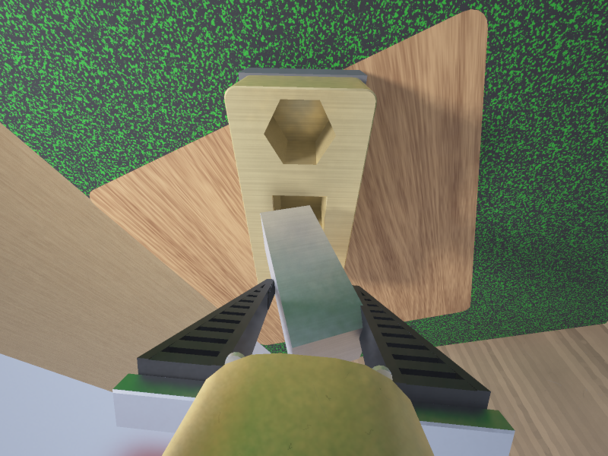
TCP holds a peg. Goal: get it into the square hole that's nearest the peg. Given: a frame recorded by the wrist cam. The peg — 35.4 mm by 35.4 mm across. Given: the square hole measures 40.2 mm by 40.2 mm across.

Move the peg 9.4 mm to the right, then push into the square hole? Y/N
No. Swing the peg's back end 17° to the left, pivoting on its leading end. Then make that move, and slide it straight in.
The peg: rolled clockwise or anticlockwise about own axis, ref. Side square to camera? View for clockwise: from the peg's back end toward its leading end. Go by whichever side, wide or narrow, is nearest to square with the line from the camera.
clockwise
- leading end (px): [286, 228]
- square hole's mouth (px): [299, 217]
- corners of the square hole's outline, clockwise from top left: [272, 195], [326, 197], [322, 237], [276, 235]
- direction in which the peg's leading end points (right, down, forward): [-0.27, -0.62, 0.73]
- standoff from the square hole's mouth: 15.0 mm
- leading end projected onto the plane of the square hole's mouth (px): [287, 216]
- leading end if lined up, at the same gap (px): [298, 230]
